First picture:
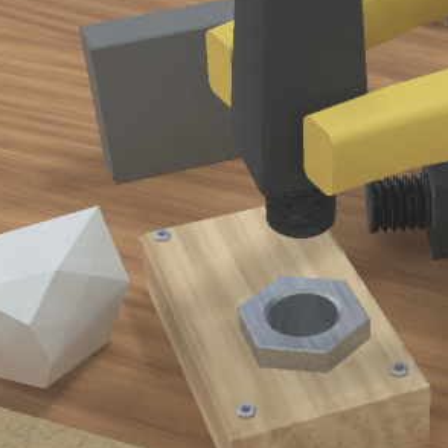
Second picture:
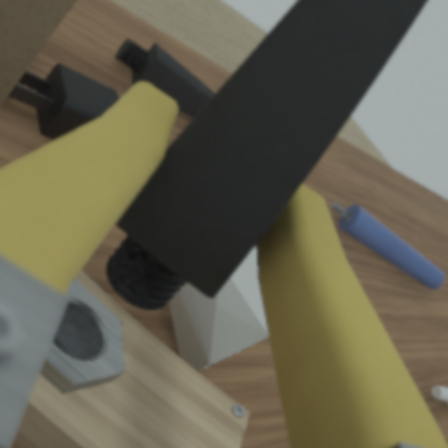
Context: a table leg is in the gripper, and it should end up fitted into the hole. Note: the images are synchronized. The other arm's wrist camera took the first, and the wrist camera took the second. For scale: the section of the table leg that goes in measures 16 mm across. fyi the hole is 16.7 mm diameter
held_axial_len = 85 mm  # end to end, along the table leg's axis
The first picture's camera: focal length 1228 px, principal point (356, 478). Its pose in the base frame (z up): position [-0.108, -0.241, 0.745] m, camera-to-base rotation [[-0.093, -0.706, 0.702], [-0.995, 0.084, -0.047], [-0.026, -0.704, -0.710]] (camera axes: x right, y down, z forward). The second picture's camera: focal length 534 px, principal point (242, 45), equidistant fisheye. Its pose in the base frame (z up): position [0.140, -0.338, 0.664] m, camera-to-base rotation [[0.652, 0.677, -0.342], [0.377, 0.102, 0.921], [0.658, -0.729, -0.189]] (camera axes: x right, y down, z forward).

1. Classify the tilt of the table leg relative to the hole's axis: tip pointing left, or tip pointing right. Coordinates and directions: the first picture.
left
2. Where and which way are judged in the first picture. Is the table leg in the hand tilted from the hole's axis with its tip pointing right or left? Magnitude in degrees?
left, 3°
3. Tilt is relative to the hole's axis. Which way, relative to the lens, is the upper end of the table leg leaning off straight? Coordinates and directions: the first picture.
Toward the lens
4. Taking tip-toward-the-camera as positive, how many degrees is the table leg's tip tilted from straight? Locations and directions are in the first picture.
-5 degrees
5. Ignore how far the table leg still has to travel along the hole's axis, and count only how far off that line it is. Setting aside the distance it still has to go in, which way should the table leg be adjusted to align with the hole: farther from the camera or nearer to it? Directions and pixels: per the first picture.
Nearer
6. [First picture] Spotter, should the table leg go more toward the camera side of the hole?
Yes
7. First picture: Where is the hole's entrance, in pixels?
(302, 311)
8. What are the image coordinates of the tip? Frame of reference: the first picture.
(300, 217)
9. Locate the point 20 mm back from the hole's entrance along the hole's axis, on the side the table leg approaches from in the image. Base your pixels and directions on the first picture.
(297, 239)
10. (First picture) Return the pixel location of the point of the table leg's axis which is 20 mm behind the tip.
(299, 139)
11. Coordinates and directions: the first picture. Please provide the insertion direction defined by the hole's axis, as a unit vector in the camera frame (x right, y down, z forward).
[0.03, 0.70, 0.71]
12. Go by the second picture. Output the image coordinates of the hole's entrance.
(76, 327)
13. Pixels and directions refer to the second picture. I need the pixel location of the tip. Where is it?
(136, 282)
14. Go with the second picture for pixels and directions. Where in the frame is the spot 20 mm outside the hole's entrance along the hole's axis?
(122, 284)
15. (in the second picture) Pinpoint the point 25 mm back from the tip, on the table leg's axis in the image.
(202, 204)
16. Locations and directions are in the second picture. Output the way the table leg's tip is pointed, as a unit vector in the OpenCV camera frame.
[-0.59, 0.79, 0.20]
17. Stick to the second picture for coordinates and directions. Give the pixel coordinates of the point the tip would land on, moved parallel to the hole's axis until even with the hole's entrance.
(78, 335)
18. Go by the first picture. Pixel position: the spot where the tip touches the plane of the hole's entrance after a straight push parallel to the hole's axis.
(306, 306)
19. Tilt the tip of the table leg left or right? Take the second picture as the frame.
Left
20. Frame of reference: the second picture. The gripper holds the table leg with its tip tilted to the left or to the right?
The tip is tilted to the right.
